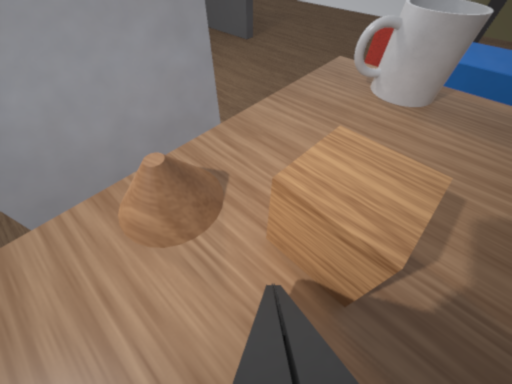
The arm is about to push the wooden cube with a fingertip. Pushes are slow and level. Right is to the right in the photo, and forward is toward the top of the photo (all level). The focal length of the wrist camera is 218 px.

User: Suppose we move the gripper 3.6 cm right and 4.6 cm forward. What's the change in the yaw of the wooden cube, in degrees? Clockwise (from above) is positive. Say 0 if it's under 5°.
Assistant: 17
